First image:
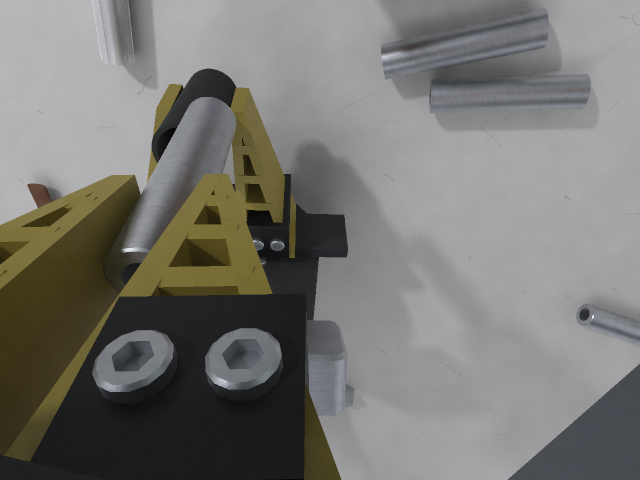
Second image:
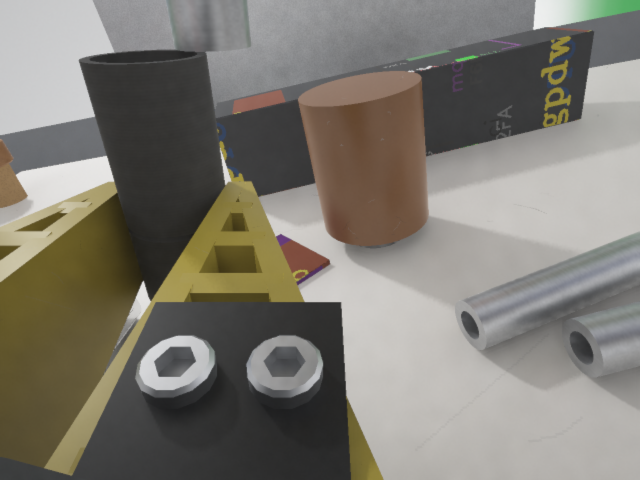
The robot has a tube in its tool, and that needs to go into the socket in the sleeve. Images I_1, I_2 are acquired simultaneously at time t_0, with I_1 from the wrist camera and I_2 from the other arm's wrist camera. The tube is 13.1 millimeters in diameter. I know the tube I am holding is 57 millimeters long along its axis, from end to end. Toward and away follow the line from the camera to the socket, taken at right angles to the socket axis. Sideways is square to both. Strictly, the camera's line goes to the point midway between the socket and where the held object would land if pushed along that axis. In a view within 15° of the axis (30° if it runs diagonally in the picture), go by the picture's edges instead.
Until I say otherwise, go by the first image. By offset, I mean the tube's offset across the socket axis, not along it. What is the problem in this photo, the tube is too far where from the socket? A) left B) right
B

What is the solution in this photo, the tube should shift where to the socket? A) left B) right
A

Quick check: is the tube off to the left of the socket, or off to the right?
It's off to the right.

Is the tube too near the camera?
Yes
